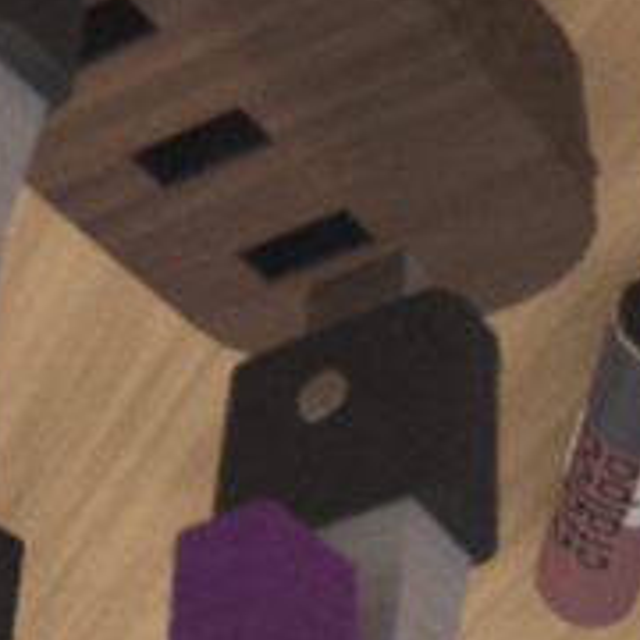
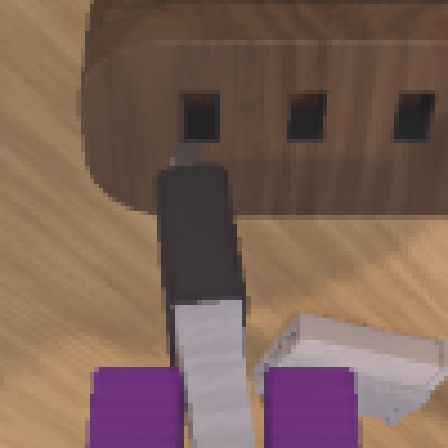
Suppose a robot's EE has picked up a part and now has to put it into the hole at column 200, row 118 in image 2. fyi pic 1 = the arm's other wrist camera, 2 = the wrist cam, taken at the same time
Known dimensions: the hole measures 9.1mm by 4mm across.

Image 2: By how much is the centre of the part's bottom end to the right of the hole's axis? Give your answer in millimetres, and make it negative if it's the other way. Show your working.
Tip at (185, 162), hole at (200, 118)
Gap along the axis ≈ 3.5 mm
Pushed straight in, it lands at (186, 140)
Its miss has a component of 13.1 px left
Scale that way ≈ 8.0 px/mm
Offset = 13.1 / 8.0 = 1.6 mm
Answer: -1.6
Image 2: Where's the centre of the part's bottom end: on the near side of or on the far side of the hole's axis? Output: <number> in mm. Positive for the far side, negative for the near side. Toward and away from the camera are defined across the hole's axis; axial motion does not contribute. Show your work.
Image 2: tip at (185, 162), hole at (200, 118)
Image 1: tip at (369, 278), hole at (306, 247)
Let g be the gap along the axis, d the offset away from image 2's camera, and s the offset to the right in image 2
s ≈ -1.6 mm
In image 2 it looks 5.5 mm out along the axis: 0.75 g + 0.66 d = 5.5
In image 1 it looks 2.2 mm out along the axis: 0.79 g - 0.33 d - 0.52 s = 2.2
Solving: g = 3.5 mm, d = 4.3 mm
Answer: +4.3
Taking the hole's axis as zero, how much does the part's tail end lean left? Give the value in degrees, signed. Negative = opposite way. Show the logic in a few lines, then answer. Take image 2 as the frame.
Tip at (185, 162)
30 mm back along its center line: (213, 382)
If it were straight, that would be at (179, 383)
The difference has a component of 34.6 px right
At about 9.42 px/mm, that's 34.6 / 9.42 = 3.7 mm
Its tail end leans asin(3.7 / 30) = 7° that way, so its tip points left
Answer: -7
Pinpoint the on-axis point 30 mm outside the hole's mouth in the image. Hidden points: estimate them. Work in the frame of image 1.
(299, 621)
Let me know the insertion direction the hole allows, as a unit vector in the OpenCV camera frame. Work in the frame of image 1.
[0.00, -0.71, 0.70]
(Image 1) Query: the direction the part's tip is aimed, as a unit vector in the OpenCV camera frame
[0.06, -0.63, 0.77]
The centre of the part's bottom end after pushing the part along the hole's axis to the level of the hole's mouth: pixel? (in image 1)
(369, 240)
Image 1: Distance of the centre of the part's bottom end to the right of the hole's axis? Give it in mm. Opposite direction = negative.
+4.6
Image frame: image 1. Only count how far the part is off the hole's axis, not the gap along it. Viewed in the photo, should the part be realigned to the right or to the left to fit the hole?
Left
